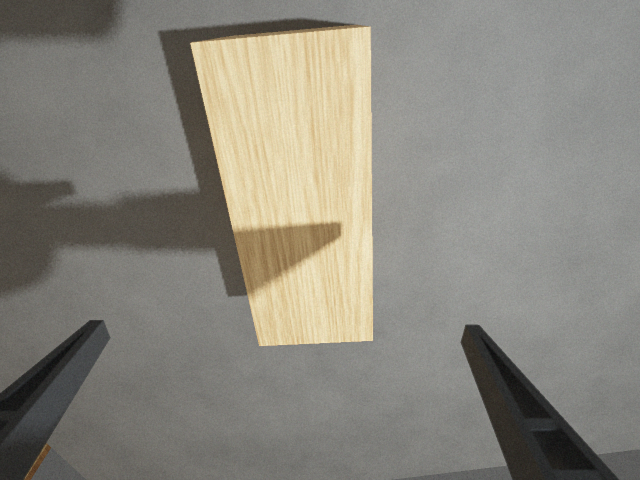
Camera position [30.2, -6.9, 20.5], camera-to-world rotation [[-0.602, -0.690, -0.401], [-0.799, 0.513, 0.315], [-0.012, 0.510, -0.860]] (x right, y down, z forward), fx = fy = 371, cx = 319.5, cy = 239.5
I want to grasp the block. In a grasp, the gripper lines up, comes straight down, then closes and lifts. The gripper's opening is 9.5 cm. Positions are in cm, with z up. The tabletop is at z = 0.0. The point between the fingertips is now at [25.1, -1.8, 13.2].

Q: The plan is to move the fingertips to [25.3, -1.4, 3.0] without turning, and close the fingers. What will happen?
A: It's held firmly, and lifts cleanly.
